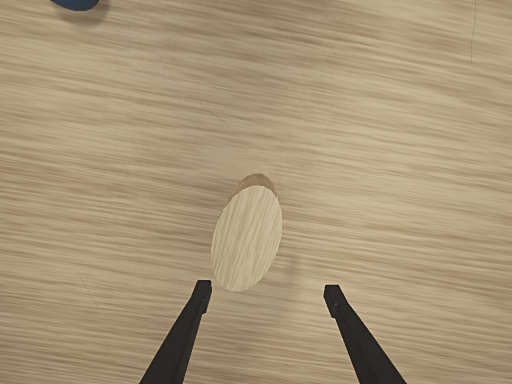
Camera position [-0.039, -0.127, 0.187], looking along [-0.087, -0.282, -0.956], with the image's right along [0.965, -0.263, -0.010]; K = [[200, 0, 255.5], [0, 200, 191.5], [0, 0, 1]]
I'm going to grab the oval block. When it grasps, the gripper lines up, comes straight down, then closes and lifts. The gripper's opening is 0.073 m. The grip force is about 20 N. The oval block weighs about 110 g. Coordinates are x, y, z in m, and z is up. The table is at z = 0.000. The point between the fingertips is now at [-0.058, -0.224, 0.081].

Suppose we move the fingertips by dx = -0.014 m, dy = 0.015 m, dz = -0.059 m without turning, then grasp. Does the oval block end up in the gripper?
Yes.

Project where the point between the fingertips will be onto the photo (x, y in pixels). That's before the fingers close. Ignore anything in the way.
[246, 230]

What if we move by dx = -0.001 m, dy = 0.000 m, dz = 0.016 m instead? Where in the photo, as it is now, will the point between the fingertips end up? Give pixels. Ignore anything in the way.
[266, 309]
